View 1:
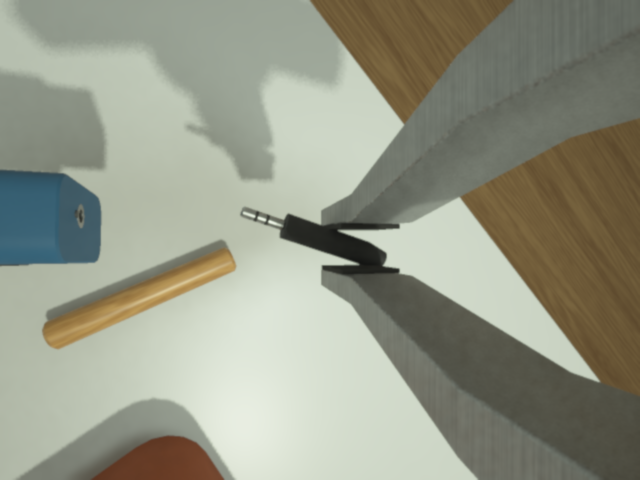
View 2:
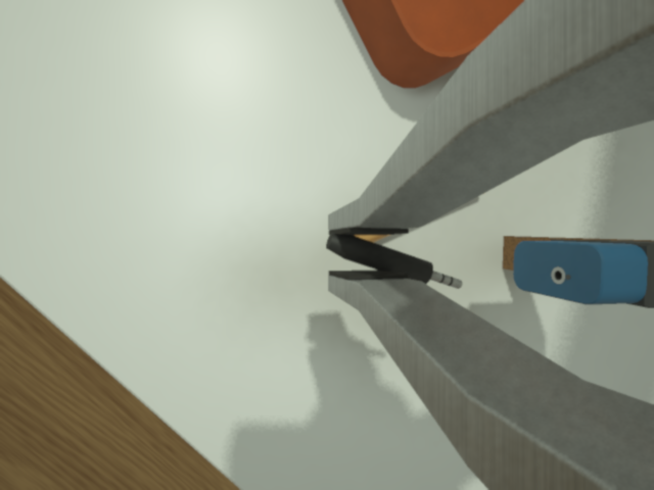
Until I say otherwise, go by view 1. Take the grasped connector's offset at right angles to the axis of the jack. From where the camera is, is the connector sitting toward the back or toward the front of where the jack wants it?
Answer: front
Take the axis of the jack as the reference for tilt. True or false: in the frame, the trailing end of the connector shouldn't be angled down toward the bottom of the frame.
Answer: True
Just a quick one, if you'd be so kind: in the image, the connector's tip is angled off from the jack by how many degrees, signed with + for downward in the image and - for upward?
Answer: -17°
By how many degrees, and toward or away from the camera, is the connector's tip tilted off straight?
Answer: 3 degrees, away from the camera.
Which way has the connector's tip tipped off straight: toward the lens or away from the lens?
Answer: Away from the lens, by 3°.
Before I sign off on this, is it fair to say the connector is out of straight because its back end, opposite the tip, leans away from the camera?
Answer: No
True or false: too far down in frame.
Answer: False
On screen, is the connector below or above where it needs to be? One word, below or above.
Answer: above
